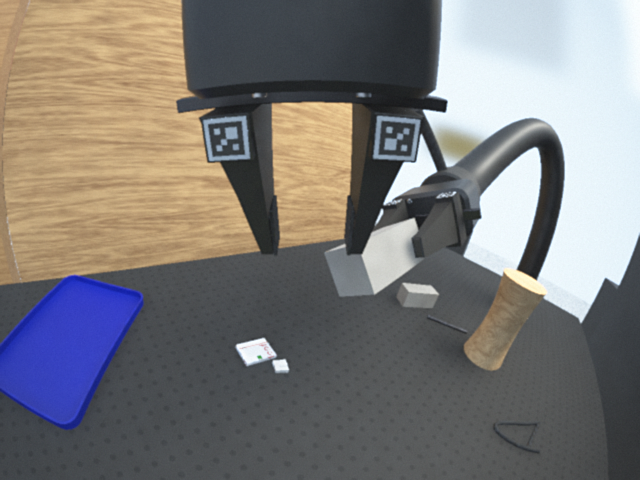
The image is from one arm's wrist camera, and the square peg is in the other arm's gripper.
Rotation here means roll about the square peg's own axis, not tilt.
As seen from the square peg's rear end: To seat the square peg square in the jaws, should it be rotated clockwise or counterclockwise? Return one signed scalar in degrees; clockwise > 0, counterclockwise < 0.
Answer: -10.3
